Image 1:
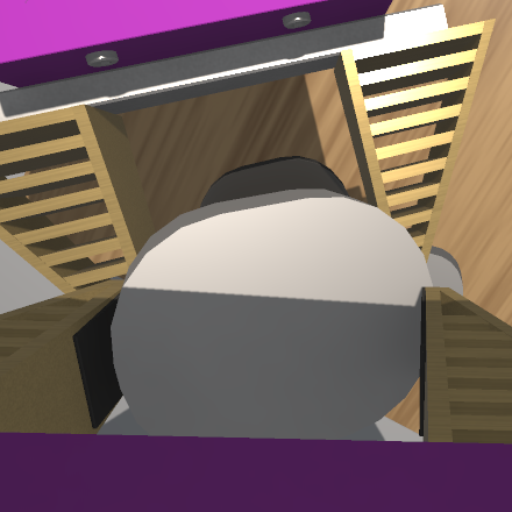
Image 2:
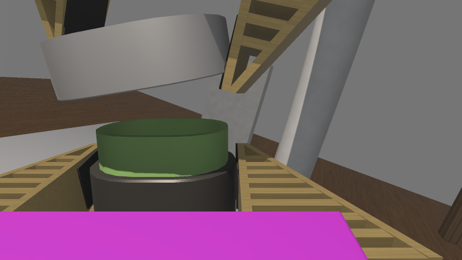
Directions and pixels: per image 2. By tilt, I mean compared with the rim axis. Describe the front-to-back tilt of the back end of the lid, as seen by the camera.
Leaning toward the camera

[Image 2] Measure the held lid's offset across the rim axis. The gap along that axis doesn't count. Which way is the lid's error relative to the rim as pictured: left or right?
Left

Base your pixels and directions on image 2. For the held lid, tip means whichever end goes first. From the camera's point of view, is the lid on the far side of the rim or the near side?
The near side

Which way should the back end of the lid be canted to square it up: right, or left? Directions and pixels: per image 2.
It should be canted right.

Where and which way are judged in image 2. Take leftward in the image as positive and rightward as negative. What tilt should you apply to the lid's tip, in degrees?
10°
